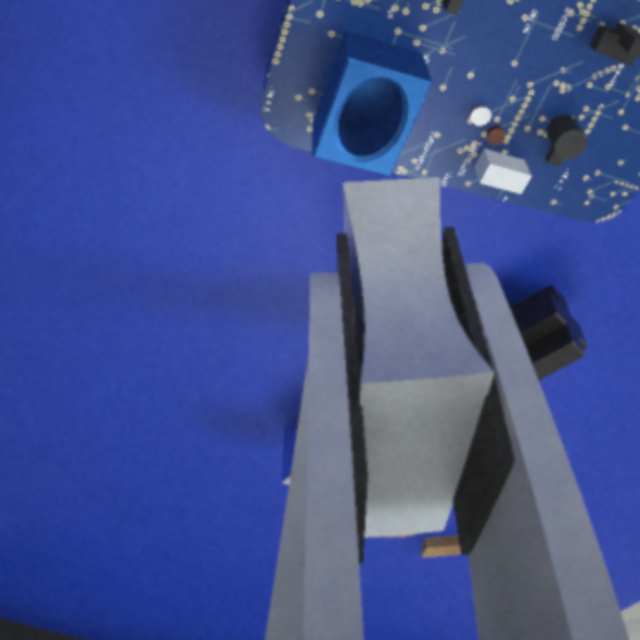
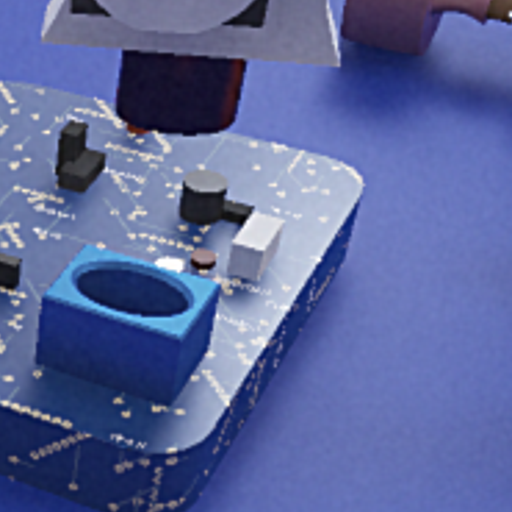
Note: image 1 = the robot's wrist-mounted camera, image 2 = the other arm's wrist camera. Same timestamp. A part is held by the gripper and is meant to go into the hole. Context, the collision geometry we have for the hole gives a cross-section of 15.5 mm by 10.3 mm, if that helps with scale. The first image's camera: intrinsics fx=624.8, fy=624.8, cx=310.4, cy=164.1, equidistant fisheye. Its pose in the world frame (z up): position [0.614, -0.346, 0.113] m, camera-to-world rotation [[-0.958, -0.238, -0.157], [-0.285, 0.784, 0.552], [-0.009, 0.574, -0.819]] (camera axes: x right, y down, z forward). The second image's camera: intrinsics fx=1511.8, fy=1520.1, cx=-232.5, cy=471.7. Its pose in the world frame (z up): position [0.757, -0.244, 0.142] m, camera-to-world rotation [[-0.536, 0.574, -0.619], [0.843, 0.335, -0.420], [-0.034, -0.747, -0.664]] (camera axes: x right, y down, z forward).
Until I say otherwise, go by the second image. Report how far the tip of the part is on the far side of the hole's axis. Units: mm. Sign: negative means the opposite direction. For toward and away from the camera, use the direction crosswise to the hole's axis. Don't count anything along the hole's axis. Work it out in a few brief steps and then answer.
The second image: tip at (174, 117), hole at (132, 288)
The first image: tip at (378, 233), hole at (370, 121)
Let g be the gap along the axis, d the offset away from the second image's camera, and s the offset to the right in the second image
s ≈ 1.9 mm
In the second image it looks 21.1 mm out along the axis: 0.83 g + 0.56 d = 21.1
In the first image it looks -0.9 mm across the axis (right is positive): 0.99 d - 0.16 s = -0.9
Solving: g = 25.8 mm, d = -0.6 mm
Answer: -0.6

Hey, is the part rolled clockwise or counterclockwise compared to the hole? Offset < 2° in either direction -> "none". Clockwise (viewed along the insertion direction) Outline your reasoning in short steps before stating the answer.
Across its tip, its midline runs from (117, 112) to (231, 122)
Matched to the hole, that would run from (121, 104) to (228, 131)
So it's rolled about 19° counterclockwise
Answer: Counterclockwise
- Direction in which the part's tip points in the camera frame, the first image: [-0.02, -0.58, 0.81]
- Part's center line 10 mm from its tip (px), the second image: (187, 40)
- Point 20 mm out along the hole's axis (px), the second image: (152, 156)
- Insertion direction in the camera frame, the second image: [0.03, 0.75, 0.66]
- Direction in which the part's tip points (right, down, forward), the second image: [0.02, 0.76, 0.65]
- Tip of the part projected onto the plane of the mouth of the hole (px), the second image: (146, 292)
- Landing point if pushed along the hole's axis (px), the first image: (366, 131)
